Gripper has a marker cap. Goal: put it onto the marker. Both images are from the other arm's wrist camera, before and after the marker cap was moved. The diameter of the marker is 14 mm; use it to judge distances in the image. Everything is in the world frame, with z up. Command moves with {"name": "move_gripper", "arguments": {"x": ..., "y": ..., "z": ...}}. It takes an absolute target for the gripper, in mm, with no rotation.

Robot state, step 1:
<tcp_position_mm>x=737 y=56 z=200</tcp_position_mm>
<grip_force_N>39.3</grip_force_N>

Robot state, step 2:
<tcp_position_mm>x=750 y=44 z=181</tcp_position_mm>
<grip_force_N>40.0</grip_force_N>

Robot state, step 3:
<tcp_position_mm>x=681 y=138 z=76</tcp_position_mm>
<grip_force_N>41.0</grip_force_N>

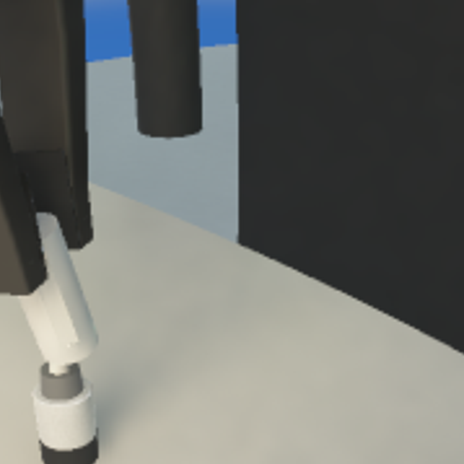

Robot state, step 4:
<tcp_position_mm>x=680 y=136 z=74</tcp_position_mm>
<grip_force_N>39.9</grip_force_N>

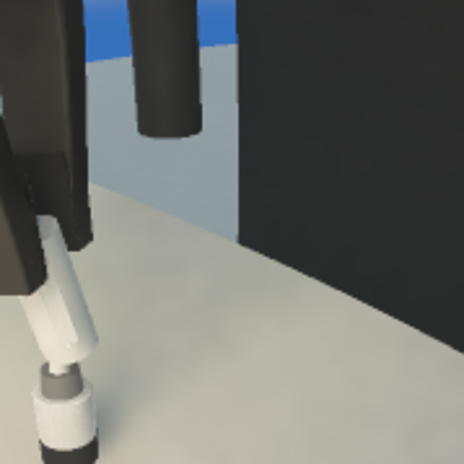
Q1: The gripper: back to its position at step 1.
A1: {"name": "move_gripper", "arguments": {"x": 737, "y": 56, "z": 200}}
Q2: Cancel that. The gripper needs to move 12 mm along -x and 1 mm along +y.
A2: {"name": "move_gripper", "arguments": {"x": 668, "y": 137, "z": 74}}
